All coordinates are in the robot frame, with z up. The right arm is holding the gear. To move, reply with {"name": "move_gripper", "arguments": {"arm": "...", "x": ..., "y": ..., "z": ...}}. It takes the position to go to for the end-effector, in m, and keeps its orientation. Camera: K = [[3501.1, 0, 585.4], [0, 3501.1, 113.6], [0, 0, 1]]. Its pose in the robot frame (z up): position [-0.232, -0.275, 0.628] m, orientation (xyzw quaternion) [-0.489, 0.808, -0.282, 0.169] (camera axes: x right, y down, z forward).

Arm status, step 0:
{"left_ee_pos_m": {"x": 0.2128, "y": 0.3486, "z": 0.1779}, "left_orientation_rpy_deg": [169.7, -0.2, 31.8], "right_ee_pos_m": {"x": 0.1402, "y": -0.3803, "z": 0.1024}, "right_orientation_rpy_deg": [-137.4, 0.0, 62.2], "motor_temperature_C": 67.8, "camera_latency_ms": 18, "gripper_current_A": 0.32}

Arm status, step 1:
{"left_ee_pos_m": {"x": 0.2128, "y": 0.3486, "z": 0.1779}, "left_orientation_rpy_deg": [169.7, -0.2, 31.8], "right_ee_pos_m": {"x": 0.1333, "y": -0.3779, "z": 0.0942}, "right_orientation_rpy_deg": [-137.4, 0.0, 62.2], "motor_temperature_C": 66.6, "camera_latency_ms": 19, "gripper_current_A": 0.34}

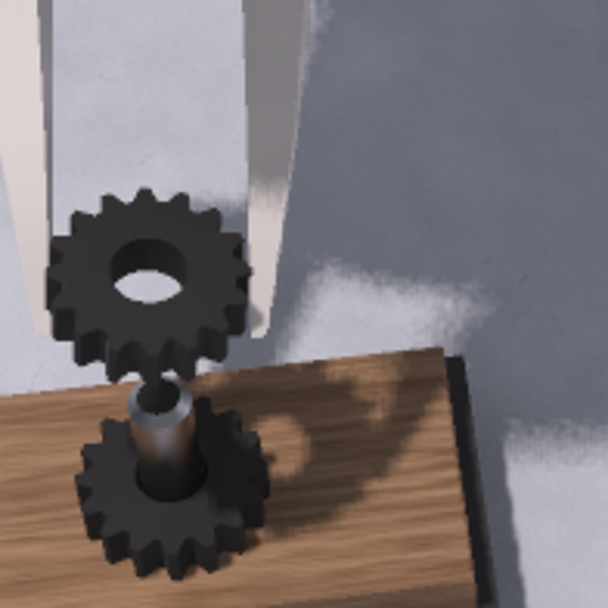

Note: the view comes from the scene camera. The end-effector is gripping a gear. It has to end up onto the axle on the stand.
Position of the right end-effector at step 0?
{"x": 0.1402, "y": -0.3803, "z": 0.1024}

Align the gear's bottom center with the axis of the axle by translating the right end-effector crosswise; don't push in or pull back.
{"name": "move_gripper", "arguments": {"arm": "right", "x": 0.1326, "y": -0.3768, "z": 0.0942}}
